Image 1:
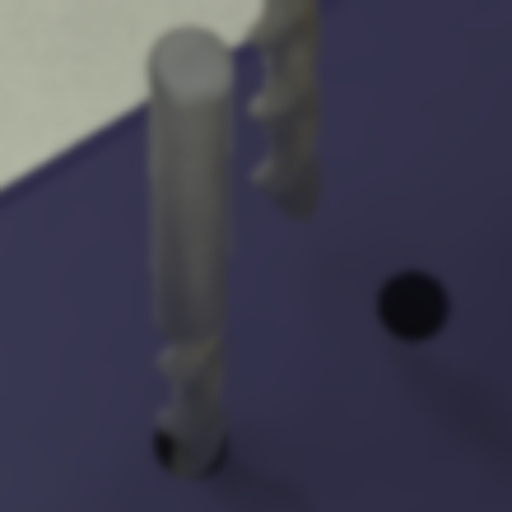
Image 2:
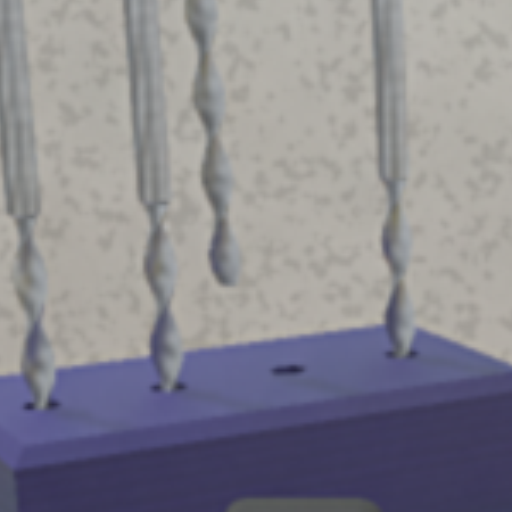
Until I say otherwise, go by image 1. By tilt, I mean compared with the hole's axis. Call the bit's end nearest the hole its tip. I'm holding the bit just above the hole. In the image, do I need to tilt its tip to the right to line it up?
No
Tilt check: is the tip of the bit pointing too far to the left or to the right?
right
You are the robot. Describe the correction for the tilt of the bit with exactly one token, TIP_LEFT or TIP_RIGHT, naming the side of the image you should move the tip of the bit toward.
TIP_LEFT
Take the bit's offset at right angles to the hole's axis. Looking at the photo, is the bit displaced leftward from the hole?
Yes
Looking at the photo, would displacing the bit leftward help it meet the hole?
No
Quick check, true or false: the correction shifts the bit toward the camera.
True
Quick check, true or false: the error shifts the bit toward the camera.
False
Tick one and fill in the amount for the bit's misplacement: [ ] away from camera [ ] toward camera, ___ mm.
Away from camera, 2 mm
